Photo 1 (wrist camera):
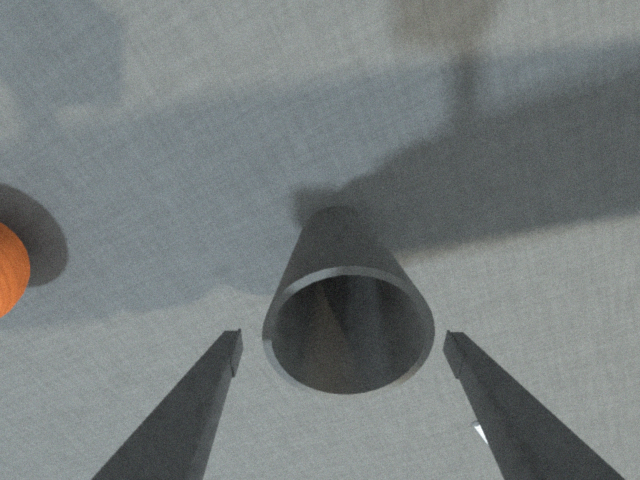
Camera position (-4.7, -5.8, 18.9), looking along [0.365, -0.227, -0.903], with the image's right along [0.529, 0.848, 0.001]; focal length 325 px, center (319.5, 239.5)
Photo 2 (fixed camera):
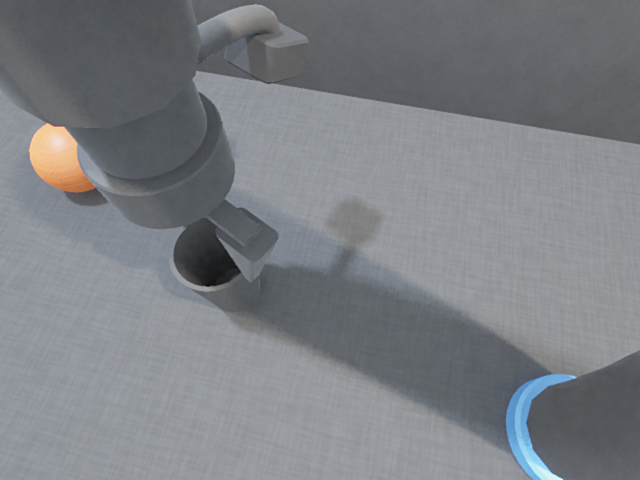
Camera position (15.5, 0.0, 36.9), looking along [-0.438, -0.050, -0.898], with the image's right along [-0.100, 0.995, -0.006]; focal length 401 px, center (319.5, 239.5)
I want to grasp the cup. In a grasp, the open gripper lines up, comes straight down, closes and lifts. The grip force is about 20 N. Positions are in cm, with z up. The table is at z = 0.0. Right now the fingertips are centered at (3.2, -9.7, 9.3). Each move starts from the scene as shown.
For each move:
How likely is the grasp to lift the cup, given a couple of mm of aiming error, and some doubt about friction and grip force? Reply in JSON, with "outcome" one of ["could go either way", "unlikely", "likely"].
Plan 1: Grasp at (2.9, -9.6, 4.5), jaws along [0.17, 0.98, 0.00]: {"outcome": "likely"}
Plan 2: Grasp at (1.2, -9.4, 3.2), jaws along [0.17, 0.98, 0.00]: {"outcome": "could go either way"}
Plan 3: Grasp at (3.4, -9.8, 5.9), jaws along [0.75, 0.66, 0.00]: {"outcome": "likely"}
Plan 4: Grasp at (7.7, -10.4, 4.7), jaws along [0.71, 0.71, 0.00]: {"outcome": "unlikely"}
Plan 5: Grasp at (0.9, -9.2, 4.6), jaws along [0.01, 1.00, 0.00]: {"outcome": "unlikely"}
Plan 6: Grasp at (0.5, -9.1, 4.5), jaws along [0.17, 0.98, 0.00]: {"outcome": "unlikely"}
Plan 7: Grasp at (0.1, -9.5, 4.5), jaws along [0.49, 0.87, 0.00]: {"outcome": "unlikely"}
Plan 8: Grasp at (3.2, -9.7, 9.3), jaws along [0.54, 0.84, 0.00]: {"outcome": "unlikely"}
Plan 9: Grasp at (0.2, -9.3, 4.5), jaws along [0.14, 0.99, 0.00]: {"outcome": "unlikely"}
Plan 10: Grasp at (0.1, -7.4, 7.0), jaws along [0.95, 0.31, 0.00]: {"outcome": "unlikely"}
